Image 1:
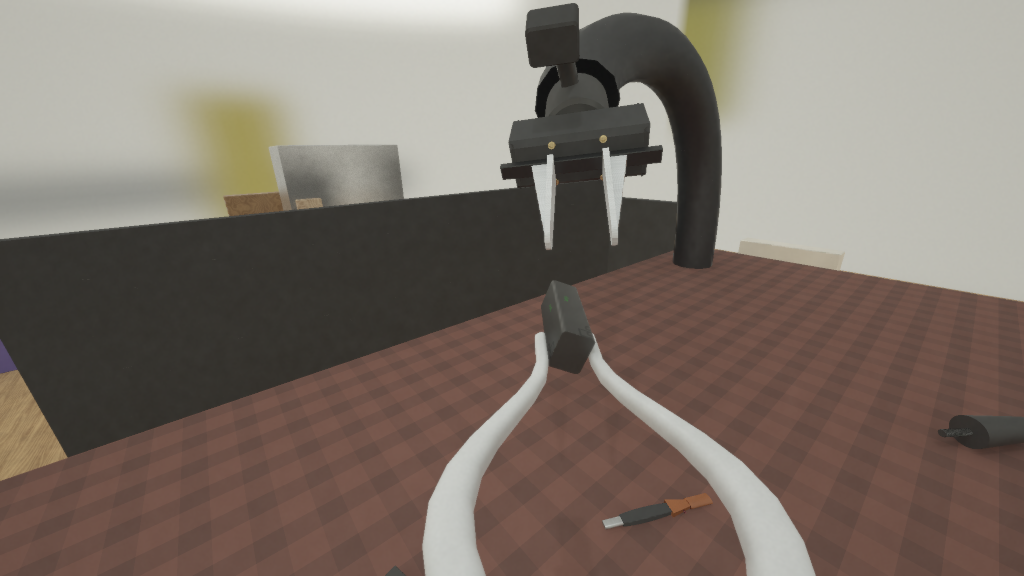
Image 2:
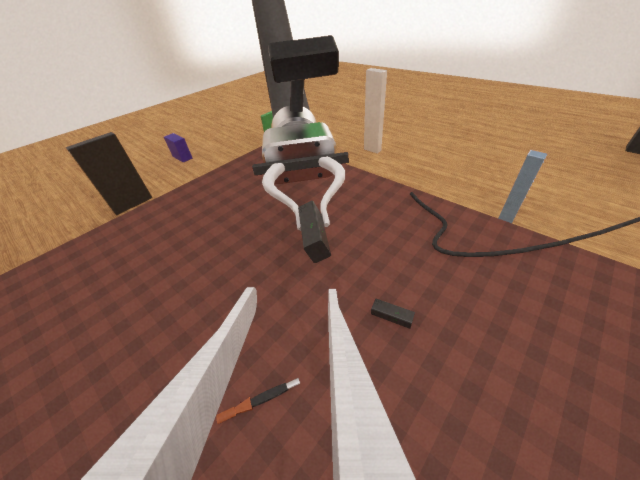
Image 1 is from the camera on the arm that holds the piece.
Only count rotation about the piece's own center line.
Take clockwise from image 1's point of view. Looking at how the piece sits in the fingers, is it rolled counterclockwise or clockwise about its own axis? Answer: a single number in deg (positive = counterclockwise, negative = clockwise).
-21

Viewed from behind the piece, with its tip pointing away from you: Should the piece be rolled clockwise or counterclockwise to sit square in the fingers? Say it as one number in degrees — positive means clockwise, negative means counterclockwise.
-21
